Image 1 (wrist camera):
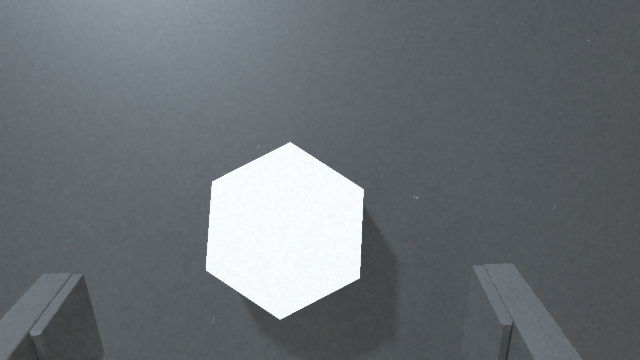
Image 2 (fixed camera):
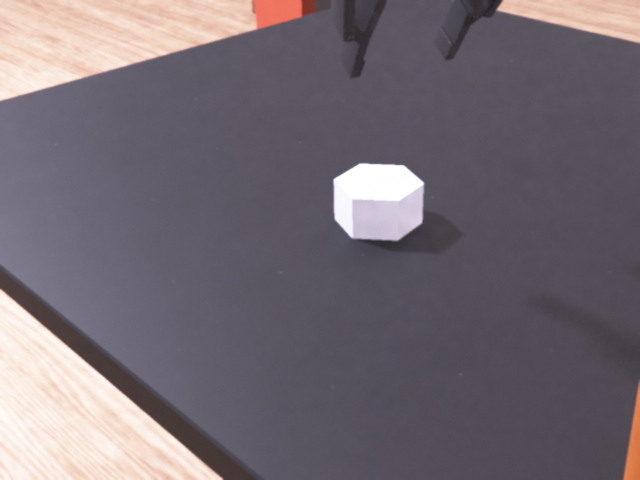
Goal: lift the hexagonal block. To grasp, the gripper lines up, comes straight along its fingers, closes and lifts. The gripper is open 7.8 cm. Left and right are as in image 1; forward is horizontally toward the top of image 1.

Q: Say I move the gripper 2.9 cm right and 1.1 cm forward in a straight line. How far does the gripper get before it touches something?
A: All the way
